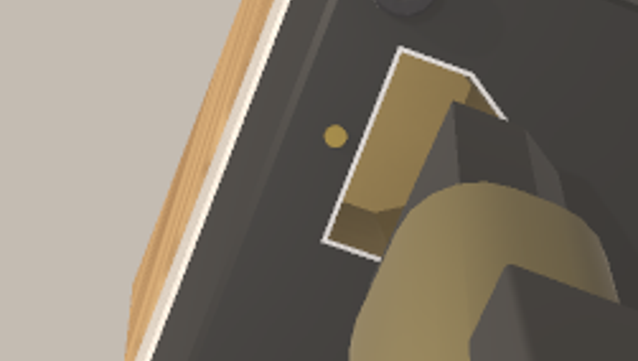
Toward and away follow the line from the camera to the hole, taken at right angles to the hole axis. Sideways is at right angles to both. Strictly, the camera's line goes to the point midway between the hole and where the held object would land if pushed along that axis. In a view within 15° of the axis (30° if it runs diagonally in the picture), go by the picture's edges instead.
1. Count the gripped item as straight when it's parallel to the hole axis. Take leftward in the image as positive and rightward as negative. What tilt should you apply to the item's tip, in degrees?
11°
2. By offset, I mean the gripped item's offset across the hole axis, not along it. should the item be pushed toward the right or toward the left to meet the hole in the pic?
toward the left
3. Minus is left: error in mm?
1.5 mm
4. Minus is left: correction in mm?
-1.5 mm
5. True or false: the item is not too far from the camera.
False
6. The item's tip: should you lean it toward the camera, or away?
away
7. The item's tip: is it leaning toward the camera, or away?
toward
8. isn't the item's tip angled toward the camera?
yes
